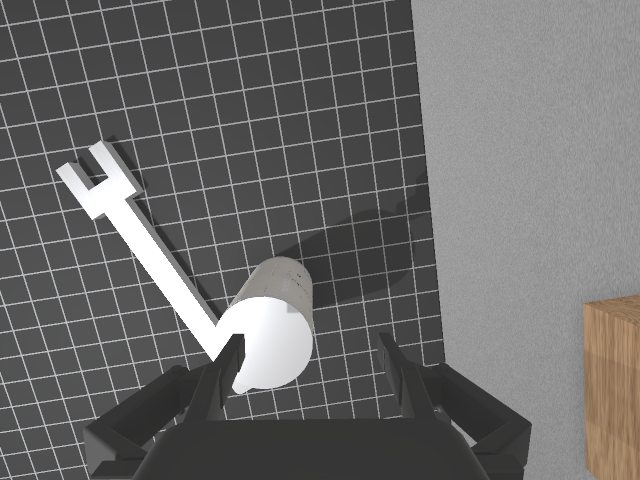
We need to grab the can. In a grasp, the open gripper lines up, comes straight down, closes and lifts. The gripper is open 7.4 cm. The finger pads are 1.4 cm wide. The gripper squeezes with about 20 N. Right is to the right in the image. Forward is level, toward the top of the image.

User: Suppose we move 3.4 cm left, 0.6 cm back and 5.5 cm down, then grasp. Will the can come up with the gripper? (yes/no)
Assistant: yes

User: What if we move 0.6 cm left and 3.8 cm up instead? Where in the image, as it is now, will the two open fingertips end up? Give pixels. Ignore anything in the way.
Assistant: (213, 388) and (382, 386)

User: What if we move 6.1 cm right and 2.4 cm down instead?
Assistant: (350, 325) and (465, 325)

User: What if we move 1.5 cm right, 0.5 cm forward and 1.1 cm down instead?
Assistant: (274, 327) and (398, 327)

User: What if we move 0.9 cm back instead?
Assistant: (245, 360) and (377, 359)

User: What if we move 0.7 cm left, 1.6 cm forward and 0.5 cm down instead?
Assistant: (232, 314) and (363, 313)

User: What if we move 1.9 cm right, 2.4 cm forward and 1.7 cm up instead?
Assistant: (275, 316) and (424, 315)

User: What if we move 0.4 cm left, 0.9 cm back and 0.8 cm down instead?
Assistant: (241, 352) and (367, 351)

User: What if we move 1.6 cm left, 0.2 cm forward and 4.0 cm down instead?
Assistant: (233, 314) and (342, 313)
